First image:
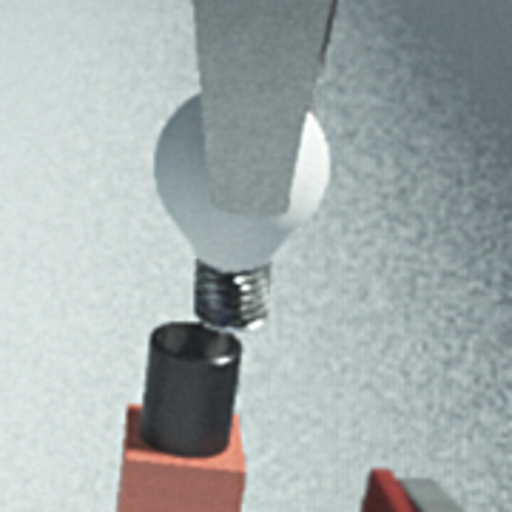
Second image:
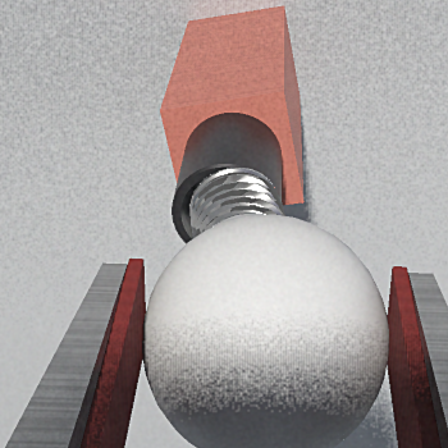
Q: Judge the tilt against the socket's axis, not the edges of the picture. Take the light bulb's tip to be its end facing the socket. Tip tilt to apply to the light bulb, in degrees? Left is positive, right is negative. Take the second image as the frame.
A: -10.0°

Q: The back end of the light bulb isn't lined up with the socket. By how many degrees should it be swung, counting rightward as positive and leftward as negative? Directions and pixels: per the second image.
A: -10.0°

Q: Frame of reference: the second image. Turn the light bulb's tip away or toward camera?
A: away

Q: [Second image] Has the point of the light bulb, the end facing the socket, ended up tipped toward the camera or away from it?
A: Toward the camera

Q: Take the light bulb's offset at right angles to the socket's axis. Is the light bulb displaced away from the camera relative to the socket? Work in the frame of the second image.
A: No

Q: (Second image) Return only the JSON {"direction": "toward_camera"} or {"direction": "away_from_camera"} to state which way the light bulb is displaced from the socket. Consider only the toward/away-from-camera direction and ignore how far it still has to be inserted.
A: {"direction": "toward_camera"}

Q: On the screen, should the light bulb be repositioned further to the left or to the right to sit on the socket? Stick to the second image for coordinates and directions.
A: It should be repositioned further to the left.

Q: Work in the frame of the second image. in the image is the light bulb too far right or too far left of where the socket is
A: too far right

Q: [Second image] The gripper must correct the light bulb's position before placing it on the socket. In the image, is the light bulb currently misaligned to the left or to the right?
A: To the right
